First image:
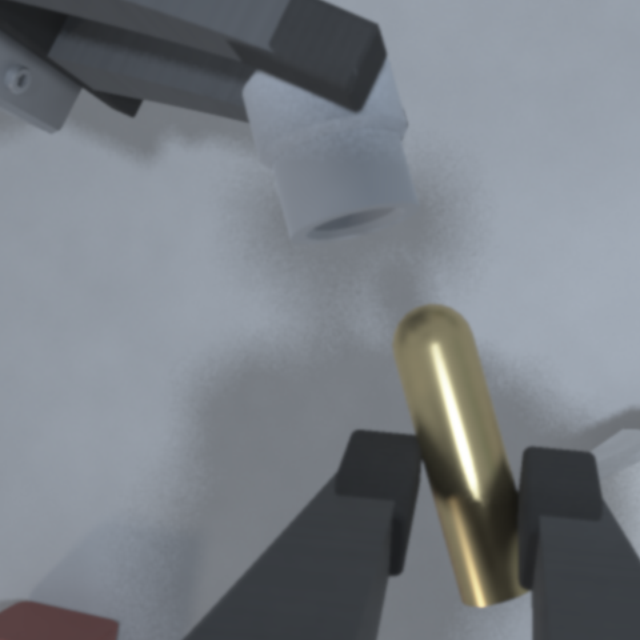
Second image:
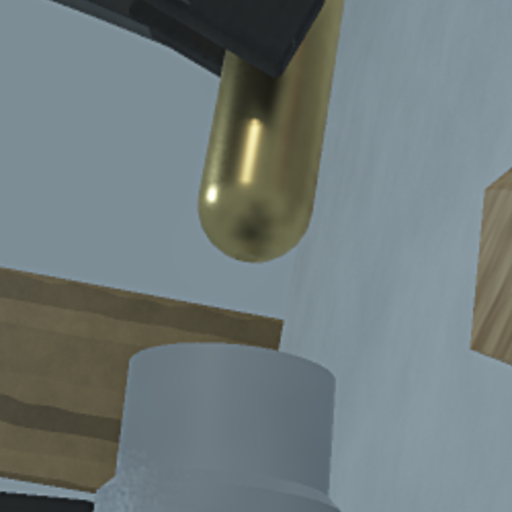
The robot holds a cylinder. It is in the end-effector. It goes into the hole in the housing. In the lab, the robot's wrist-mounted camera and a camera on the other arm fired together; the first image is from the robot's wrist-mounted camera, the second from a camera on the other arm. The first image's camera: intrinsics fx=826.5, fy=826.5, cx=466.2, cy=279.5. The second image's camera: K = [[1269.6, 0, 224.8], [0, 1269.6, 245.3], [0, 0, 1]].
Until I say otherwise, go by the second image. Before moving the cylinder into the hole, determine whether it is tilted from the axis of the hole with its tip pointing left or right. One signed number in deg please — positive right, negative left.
-4.1
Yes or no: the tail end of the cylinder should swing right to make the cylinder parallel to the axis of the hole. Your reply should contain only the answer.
no
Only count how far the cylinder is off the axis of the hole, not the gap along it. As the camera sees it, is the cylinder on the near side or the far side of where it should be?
the far side
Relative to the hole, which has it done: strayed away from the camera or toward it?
away
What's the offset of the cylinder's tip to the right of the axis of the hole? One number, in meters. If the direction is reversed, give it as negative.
0.0003
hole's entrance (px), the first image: (355, 224)
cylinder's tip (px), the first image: (422, 305)
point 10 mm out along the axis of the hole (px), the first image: (373, 288)
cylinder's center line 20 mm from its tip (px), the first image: (459, 437)
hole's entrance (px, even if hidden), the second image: (232, 374)
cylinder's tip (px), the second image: (246, 257)
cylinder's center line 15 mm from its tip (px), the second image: (268, 128)
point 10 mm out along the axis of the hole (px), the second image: (241, 275)
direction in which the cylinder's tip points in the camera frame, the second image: [-0.16, 0.92, -0.36]
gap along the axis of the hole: 0.0143 m
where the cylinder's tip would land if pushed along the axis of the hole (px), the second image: (233, 392)
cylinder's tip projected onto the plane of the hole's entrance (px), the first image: (397, 213)
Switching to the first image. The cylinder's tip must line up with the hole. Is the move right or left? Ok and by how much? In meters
0.0063 m left
